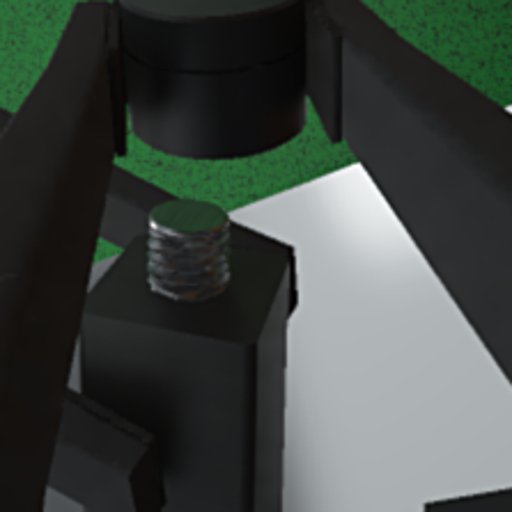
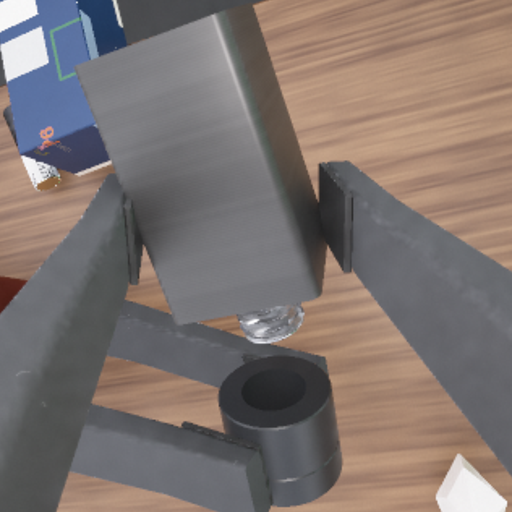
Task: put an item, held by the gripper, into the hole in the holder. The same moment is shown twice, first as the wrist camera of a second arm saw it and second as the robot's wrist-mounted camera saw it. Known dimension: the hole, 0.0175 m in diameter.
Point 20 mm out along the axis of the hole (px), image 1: (223, 216)
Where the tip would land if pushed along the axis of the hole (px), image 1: (181, 101)
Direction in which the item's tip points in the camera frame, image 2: [0.34, 0.92, 0.20]
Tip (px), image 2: (274, 325)
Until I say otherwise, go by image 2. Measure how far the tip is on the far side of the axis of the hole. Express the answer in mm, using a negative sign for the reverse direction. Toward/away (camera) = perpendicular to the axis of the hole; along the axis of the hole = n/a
-9.0
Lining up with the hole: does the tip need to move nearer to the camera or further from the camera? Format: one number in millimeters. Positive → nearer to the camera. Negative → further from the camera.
-9.0
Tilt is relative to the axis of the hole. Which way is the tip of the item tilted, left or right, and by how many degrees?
Right, 9 degrees
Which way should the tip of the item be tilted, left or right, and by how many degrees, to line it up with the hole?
Left, 9 degrees
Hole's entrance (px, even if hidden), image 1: (217, 117)
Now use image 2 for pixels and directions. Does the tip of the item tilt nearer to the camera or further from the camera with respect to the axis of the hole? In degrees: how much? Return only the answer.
Nearer, 1°
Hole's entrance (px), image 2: (273, 388)
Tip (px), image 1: (189, 214)
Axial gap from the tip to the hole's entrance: 23.9 mm
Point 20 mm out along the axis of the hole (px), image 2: (262, 322)
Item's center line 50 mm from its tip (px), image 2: (205, 134)
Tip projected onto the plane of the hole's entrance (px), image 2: (288, 409)
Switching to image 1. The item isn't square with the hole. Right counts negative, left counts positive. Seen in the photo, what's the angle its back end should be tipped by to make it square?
-4°
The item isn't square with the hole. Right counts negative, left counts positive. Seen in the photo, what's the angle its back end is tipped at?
4°
